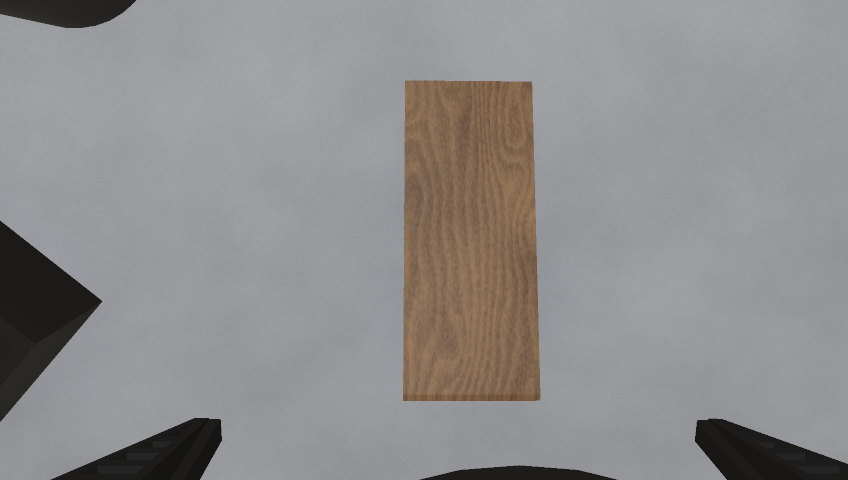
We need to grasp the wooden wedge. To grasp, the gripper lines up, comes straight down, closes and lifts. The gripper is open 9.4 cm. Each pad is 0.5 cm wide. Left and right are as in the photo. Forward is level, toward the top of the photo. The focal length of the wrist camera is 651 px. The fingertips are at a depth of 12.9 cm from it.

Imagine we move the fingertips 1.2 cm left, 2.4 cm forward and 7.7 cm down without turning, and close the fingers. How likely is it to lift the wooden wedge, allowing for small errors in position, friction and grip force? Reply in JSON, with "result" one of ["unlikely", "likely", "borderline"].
{"result": "borderline"}

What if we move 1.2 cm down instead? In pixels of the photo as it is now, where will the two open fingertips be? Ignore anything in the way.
(237, 402) and (671, 403)

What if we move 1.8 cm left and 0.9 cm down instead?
(146, 409) and (592, 410)
